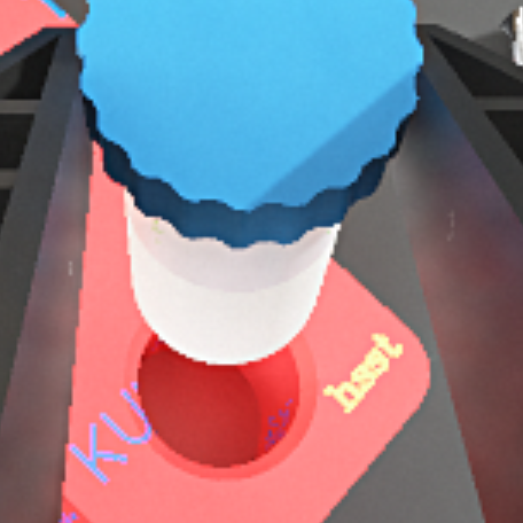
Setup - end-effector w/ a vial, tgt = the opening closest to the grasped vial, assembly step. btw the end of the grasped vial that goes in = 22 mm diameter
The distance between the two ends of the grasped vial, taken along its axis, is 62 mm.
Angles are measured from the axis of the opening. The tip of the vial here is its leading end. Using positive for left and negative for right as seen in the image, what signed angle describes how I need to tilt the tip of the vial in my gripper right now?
8.9°

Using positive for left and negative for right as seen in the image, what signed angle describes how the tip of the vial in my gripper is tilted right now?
-8.9°

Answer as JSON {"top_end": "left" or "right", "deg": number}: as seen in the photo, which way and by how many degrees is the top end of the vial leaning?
{"top_end": "left", "deg": 8.9}

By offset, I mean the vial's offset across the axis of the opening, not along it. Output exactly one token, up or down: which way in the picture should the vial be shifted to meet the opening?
down

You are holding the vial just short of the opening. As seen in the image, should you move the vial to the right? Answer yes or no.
Yes
